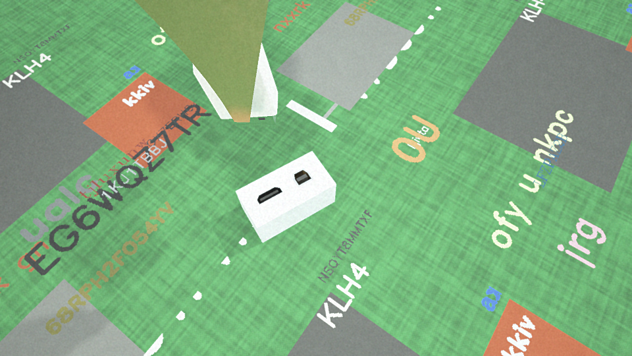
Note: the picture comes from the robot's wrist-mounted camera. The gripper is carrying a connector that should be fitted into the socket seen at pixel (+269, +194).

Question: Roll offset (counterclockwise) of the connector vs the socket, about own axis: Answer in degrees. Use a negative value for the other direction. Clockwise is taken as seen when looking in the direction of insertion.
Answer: -31.7

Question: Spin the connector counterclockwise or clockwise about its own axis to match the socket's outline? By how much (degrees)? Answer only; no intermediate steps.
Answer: 31.7° counterclockwise

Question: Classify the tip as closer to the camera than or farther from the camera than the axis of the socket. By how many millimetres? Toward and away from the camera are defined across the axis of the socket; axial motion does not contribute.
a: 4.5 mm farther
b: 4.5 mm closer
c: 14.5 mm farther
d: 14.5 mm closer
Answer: d

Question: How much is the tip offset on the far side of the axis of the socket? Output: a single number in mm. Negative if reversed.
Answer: -14.5

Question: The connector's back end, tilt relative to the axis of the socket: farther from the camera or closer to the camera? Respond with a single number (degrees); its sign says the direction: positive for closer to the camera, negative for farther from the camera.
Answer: 2.4

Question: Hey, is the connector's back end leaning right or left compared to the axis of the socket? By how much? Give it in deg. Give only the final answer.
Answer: 6.9° left

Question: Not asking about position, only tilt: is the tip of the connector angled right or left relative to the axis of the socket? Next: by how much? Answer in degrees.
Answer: 6.9° right
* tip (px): x=256, y=120
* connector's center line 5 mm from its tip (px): x=252, y=112
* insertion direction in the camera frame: [0.01, 0.48, 0.88]
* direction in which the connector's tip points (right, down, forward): [0.11, 0.42, 0.90]
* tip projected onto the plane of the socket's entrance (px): x=278, y=216
